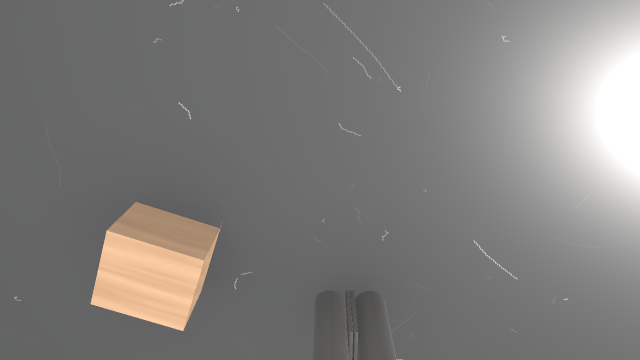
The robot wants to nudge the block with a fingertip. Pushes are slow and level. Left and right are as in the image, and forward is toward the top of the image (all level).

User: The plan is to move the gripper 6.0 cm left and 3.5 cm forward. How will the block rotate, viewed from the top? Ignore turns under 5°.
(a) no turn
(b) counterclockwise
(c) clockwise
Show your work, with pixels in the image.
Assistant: The push goes from (349, 316) to (189, 234).
In the image, it goes mostly left.
The center of mass is at (158, 264). Projected to the push's height, it's at (162, 259).
The push's line passes above the center of mass.
Pushing left, above the center of mass, turns it counterclockwise.
Answer: b
